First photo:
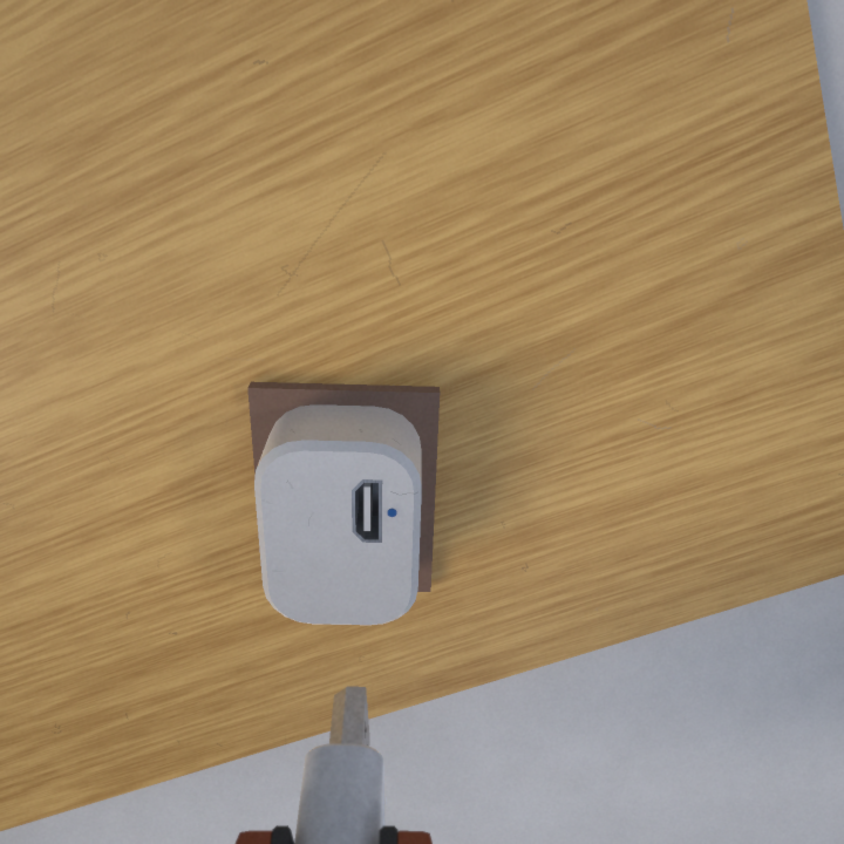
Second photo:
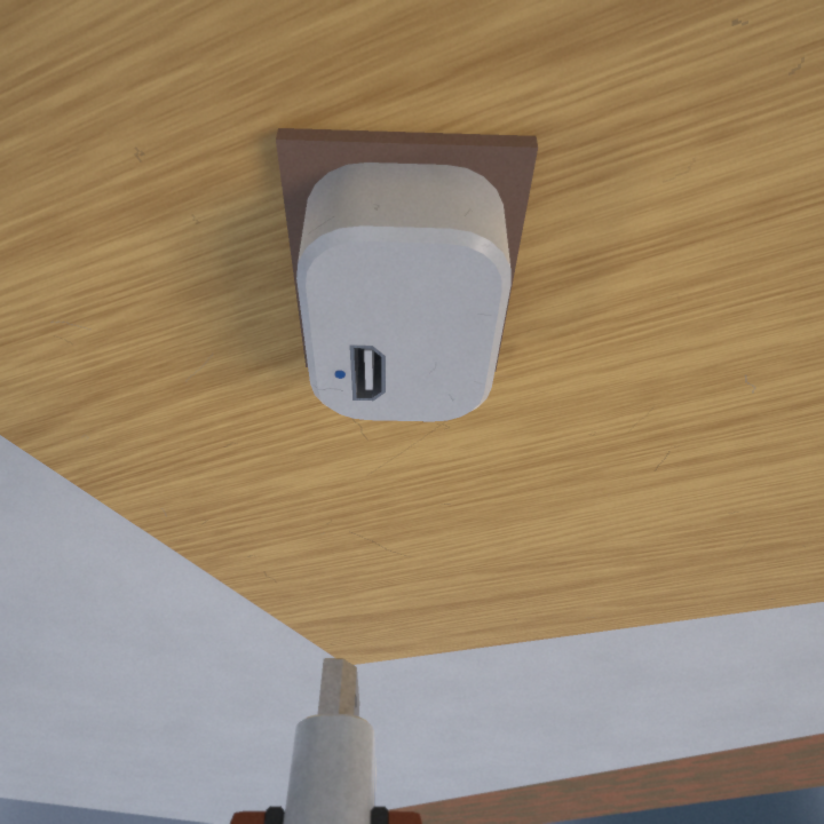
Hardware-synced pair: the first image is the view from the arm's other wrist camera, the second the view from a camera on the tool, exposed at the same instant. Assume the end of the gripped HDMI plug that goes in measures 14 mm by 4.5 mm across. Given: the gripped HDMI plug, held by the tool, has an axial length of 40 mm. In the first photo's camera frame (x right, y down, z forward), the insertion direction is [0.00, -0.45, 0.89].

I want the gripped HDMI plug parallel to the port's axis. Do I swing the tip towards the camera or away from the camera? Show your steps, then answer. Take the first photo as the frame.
If it were straight, the gripped HDMI plug would be seen about 49° from end-on
It's seen about 62° from end-on
Its back end leans 62 - 49 = 13° away from the camera, so its tip points towards the camera
=> away
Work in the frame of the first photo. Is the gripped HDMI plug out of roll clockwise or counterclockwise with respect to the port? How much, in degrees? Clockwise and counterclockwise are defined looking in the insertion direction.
1° counterclockwise
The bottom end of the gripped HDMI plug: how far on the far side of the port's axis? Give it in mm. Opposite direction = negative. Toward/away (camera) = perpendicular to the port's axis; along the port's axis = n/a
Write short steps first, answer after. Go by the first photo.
The first photo: tip at [352, 712], port at [367, 511]
The second photo: tip at [342, 684], port at [368, 374]
Let g be the gap along the axis, d the offset away from the first photo's camera, and s the offset to the right in the first photo
s ≈ 1.1 mm
In the first photo it looks 28.4 mm out along the axis: 0.56 g + 0.83 d = 28.4
In the second photo it looks 44.5 mm out along the axis: 0.76 g - 0.64 d - 0.02 s = 44.5
Solving: g = 55.7 mm, d = -3.4 mm
=> -3.4
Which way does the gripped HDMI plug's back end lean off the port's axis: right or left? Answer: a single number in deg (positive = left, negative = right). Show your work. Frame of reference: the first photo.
Tip at [352, 712]
10 mm back along its center line: [346, 783]
If it were straight, that would be at [346, 774]
The difference has a component of 1.6 px right
At about 7.63 px/mm, that's 1.6 / 7.63 = 0.2 mm
Its back end leans asin(0.2 / 10) = 1° that way, so its tip points left
=> -1
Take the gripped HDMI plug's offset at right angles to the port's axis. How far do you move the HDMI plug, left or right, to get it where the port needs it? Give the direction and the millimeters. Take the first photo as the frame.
1.1 mm left
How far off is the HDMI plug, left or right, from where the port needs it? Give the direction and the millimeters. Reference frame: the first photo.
1.1 mm right
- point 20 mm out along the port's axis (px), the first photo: [360, 572]
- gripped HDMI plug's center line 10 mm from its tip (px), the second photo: [337, 754]
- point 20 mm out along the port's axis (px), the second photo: [363, 464]
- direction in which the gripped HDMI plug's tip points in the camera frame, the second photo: [0.00, -0.64, 0.77]
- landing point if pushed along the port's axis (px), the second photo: [361, 385]
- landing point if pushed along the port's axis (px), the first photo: [373, 498]
